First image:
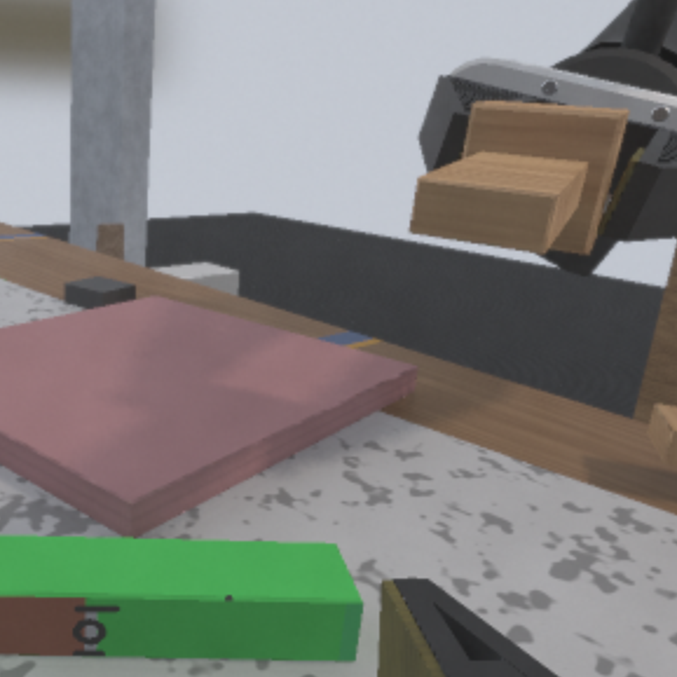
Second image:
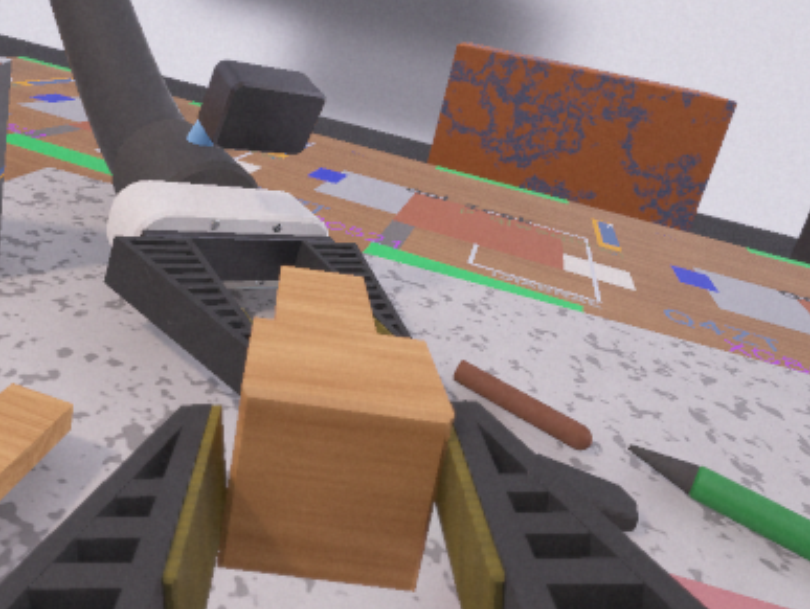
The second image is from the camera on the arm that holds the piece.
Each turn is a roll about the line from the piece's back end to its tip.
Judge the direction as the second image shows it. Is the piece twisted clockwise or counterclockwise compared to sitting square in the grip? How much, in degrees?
10 degrees clockwise

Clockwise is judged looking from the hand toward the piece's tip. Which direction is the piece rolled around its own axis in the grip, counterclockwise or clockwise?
Clockwise
